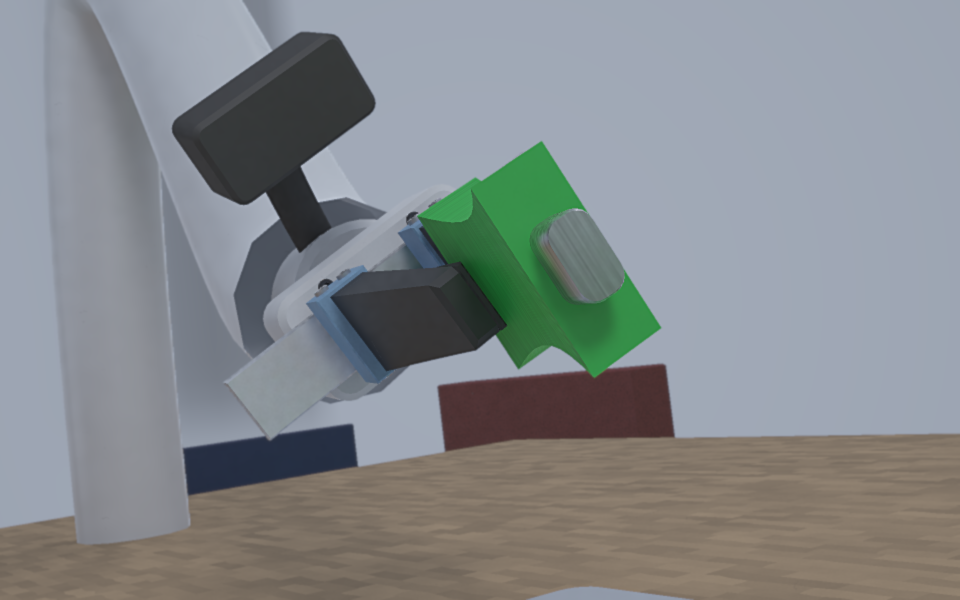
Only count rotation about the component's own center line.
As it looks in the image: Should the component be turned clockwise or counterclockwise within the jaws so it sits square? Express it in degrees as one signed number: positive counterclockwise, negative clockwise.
4

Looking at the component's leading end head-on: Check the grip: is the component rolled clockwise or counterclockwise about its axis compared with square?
Clockwise

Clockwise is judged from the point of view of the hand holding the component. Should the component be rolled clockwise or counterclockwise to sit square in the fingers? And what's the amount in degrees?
4° clockwise
